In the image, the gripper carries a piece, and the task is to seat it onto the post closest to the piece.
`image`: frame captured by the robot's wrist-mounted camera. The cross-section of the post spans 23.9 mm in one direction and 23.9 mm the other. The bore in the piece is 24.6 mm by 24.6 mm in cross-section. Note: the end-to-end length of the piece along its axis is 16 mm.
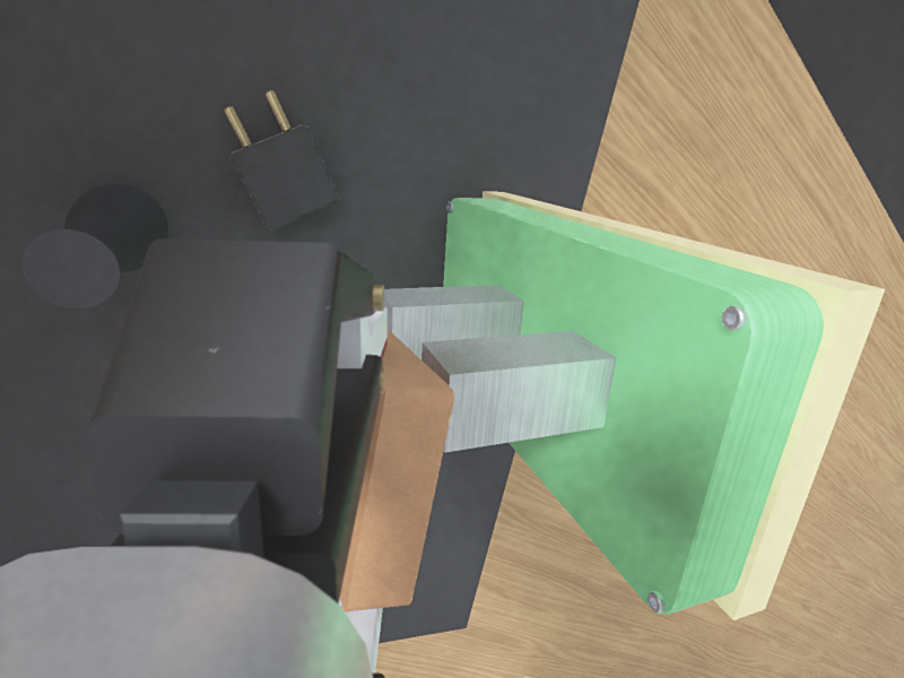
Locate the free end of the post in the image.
(433, 395)

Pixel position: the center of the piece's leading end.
(398, 451)

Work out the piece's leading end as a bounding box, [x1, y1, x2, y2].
[361, 329, 456, 610]

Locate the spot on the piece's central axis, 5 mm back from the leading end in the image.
(381, 450)

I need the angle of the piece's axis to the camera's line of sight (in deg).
71°

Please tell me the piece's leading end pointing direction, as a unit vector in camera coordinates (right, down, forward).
[0.91, 0.10, 0.41]

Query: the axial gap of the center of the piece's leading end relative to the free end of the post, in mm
11.9 mm

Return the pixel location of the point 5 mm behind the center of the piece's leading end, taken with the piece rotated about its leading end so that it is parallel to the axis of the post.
(381, 453)

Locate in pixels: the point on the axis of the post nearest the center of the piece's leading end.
(393, 399)

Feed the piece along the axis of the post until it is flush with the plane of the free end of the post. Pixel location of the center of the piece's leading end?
(438, 444)

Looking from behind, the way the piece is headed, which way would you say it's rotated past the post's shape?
Counterclockwise.

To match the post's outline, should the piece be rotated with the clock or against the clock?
with

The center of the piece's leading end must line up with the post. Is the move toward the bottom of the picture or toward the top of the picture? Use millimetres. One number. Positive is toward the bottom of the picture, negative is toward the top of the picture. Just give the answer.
-14.3

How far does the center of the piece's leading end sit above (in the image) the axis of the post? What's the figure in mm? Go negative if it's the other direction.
-14.3

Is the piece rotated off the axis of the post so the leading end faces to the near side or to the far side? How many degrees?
Far side, 5°

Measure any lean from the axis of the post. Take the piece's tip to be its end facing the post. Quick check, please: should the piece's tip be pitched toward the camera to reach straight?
Yes

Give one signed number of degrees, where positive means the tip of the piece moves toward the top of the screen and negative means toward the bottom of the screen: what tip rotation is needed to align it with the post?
9

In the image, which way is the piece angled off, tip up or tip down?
Tip down
